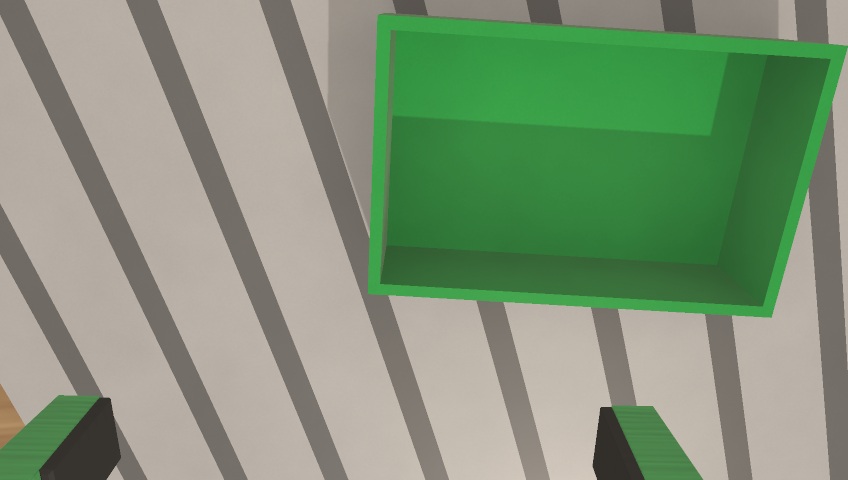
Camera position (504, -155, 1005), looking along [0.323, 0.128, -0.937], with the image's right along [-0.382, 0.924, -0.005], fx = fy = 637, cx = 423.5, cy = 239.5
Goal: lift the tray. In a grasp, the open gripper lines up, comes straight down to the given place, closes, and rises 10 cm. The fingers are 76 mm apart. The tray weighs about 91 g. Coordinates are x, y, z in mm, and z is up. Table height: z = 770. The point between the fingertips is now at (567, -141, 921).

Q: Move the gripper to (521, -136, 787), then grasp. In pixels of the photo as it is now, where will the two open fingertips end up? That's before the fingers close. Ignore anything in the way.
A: (345, 75) and (573, 79)

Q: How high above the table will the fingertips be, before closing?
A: 17 mm

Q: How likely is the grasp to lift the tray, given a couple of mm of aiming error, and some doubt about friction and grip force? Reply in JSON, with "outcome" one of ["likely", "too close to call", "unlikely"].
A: {"outcome": "likely"}

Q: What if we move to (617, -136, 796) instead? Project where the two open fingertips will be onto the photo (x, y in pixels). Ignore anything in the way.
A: (253, 324) and (460, 327)

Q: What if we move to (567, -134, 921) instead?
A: (160, 441) and (634, 450)

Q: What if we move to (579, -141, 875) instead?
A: (195, 345) and (522, 351)
